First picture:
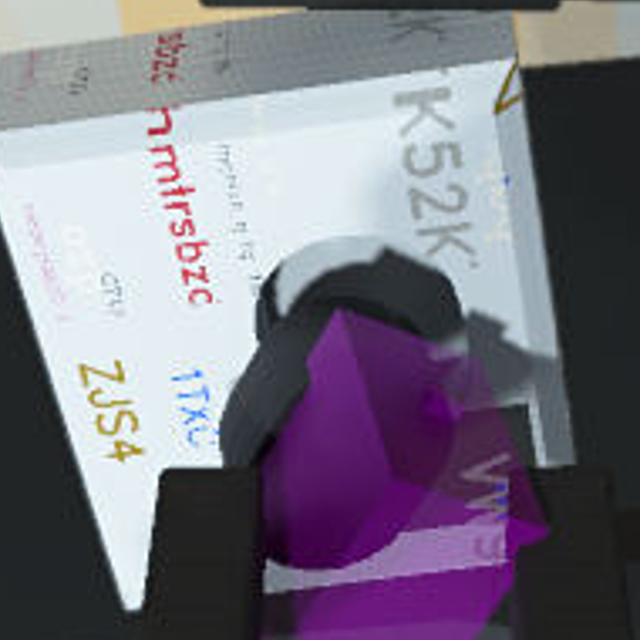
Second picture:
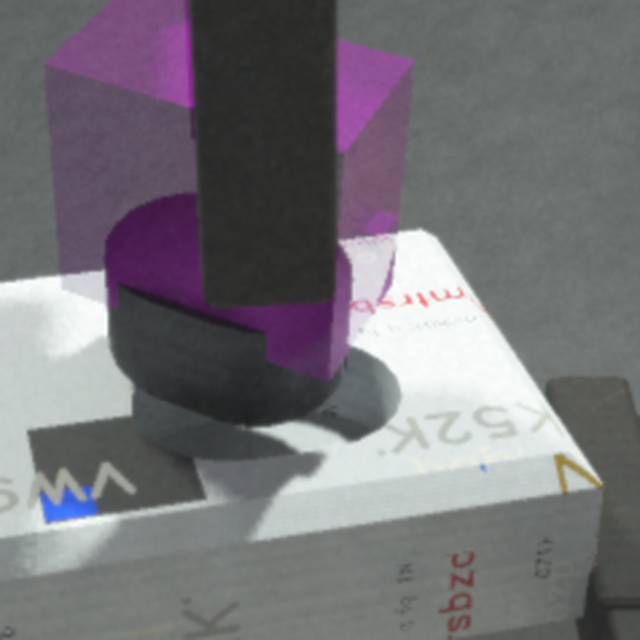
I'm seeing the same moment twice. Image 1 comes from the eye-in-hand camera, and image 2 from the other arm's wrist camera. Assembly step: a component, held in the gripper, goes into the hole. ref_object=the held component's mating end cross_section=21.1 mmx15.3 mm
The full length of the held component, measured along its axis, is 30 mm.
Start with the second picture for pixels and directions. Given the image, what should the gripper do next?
Tilt the component's back end 11° away from the camera, pivoting on its leading end. Twist it 39° counterclockwise, as seen from its back end. Move the component 3 mm right and 3 mm toward the camera. Then push it straight in.
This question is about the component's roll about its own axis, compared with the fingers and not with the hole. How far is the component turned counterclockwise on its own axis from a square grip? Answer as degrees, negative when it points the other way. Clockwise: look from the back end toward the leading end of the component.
-29
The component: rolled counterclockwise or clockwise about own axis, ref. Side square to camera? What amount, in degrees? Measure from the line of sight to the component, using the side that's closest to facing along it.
clockwise, 26°
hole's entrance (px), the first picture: (364, 350)
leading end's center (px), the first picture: (321, 393)
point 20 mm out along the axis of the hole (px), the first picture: (362, 501)
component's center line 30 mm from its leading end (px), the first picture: (389, 625)
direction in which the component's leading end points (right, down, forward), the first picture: [-0.21, -0.57, 0.79]
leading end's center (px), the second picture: (226, 356)
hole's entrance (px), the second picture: (266, 396)
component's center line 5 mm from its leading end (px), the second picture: (227, 314)
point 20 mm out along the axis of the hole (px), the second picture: (262, 187)
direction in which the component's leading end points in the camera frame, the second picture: [-0.01, 0.74, 0.67]
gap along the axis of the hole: 2 mm
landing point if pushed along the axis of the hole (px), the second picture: (227, 374)
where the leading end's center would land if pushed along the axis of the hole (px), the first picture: (322, 380)
